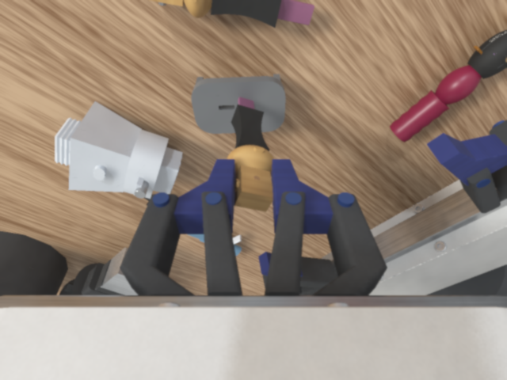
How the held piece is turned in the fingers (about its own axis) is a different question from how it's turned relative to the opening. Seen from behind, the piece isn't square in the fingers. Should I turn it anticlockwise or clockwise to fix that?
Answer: anticlockwise
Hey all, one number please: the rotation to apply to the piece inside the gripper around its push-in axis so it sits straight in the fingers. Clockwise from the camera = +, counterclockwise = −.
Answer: -20°
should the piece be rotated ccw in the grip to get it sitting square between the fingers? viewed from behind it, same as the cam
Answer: yes
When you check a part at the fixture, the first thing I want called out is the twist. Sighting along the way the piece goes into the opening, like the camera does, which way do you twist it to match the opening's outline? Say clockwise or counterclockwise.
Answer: counterclockwise
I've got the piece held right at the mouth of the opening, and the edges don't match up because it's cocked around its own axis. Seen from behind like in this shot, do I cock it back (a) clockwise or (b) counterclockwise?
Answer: b
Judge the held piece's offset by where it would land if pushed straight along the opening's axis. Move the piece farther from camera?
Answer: Yes
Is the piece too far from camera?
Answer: No
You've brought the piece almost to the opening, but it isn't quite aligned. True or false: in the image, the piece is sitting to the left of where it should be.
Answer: False
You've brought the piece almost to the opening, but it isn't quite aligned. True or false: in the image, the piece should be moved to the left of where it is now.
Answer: True
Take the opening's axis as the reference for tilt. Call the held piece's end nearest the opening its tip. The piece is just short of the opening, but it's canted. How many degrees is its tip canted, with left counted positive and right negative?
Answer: +3°
